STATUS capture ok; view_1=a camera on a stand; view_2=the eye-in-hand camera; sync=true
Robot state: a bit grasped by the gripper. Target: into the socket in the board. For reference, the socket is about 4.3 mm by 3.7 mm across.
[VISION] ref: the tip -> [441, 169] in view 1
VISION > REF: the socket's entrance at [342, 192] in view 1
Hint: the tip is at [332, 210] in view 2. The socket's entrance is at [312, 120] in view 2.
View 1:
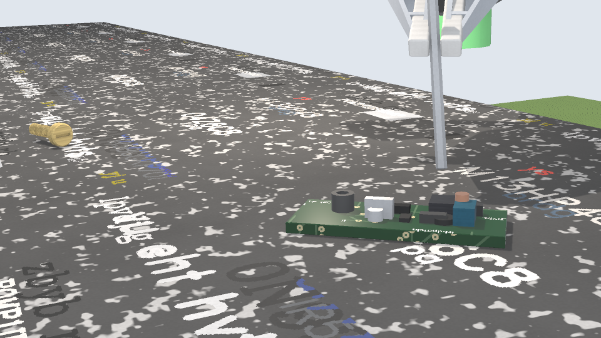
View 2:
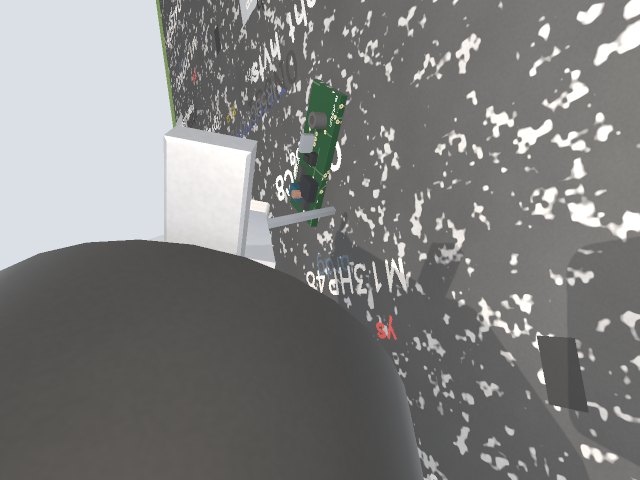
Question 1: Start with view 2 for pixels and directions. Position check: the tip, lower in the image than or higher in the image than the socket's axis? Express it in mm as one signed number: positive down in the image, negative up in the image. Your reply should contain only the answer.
38
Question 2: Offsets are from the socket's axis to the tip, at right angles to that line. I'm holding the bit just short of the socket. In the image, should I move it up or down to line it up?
up
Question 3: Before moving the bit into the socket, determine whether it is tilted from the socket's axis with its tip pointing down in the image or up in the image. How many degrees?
up, 2°
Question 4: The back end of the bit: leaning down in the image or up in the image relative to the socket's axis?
down
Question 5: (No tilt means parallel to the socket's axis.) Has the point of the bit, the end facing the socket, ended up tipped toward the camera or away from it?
Away from it
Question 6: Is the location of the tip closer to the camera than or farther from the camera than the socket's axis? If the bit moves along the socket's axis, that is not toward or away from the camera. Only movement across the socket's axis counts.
closer
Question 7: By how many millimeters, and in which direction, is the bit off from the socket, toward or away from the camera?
19 mm toward the camera
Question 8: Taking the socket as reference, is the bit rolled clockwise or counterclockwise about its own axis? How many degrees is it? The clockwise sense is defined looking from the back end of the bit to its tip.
Can't tell exactly from this view: probably between 8° clockwise and 43° counterclockwise. I'd look again from closer, or from another side.
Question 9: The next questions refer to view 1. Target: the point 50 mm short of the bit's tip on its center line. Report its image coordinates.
[434, 28]
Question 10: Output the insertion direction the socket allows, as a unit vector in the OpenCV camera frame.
[0.03, 0.97, 0.24]
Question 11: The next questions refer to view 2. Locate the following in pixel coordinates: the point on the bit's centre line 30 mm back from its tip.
[283, 220]
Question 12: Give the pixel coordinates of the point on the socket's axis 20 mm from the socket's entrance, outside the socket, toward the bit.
[270, 117]
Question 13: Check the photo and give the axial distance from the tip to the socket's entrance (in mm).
1 mm
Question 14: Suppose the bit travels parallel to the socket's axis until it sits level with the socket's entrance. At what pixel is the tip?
[334, 210]
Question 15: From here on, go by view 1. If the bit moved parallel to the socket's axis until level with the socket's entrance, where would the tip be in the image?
[441, 171]
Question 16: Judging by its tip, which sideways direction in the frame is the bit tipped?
Right
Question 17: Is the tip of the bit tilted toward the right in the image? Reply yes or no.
yes
